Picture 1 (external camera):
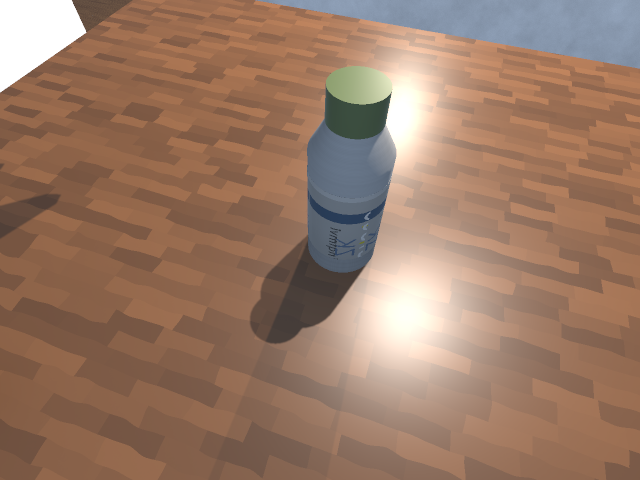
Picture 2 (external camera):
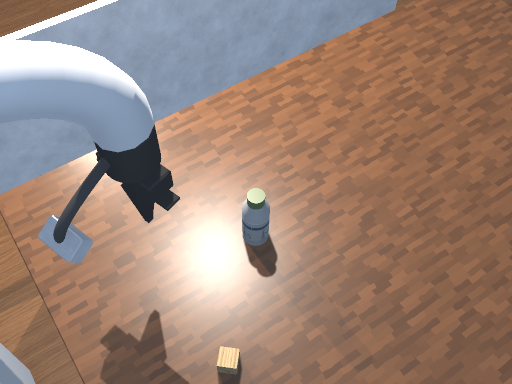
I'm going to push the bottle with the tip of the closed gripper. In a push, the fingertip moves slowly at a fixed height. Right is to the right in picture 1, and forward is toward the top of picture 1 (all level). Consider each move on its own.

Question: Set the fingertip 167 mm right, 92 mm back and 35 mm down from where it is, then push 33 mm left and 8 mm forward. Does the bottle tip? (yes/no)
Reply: yes

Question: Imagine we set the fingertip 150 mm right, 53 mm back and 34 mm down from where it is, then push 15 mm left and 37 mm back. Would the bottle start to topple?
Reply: Yes
